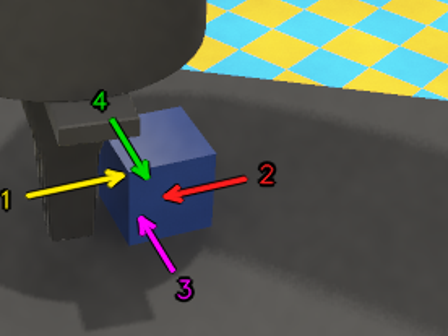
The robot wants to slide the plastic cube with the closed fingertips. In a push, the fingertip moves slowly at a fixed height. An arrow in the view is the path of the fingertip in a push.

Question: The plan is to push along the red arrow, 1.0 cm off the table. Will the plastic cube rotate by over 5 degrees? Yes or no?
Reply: Yes

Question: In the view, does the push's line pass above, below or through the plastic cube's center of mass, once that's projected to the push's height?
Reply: Below it

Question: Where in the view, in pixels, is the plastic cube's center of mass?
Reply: [155, 175]

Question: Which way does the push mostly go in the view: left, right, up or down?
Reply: left

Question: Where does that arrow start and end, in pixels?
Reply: From [244, 179] to [166, 196]
